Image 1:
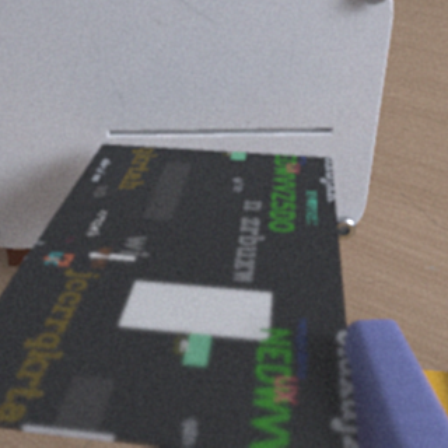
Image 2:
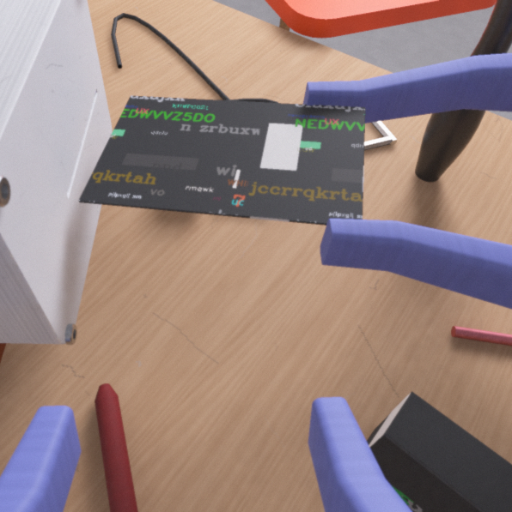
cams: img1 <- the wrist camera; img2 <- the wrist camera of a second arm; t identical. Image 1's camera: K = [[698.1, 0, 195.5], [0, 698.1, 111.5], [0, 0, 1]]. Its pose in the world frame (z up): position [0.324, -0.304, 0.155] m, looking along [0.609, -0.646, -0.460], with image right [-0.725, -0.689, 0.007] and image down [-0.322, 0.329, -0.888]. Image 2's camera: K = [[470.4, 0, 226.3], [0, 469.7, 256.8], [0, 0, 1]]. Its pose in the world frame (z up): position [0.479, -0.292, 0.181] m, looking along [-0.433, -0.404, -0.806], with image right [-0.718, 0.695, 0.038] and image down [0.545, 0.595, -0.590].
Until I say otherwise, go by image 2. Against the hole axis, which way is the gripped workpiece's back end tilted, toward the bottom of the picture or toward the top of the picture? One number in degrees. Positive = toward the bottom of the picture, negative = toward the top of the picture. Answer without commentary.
2
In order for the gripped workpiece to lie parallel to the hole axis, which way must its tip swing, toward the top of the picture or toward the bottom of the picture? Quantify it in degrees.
Down, 2°
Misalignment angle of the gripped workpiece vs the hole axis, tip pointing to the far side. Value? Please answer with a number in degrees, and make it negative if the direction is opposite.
12
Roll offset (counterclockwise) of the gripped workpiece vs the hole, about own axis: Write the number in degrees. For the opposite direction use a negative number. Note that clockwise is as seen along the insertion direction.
1
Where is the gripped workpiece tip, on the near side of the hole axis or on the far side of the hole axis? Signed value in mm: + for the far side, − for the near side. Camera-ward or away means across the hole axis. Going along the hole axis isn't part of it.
-1.1
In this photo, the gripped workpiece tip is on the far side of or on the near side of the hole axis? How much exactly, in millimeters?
Near side, 1.1 mm
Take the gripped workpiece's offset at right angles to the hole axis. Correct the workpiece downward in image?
No
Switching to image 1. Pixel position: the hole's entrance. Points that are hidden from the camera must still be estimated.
(220, 132)
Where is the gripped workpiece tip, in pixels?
(214, 151)
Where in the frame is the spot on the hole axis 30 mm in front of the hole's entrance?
(230, 203)
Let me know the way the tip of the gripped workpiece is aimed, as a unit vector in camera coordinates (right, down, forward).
[0.14, -0.35, 0.92]
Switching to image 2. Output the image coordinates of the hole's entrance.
(83, 138)
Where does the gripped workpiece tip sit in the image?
(106, 144)
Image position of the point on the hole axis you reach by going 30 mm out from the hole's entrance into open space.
(171, 141)
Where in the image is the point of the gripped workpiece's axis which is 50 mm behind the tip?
(250, 154)
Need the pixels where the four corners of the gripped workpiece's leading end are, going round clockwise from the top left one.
(129, 97), (129, 99), (80, 199), (79, 197)
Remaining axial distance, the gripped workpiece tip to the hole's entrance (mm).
8.0 mm
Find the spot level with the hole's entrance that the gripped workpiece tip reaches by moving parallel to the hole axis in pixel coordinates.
(83, 143)
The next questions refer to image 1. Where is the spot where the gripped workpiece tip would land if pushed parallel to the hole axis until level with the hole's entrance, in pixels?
(212, 134)
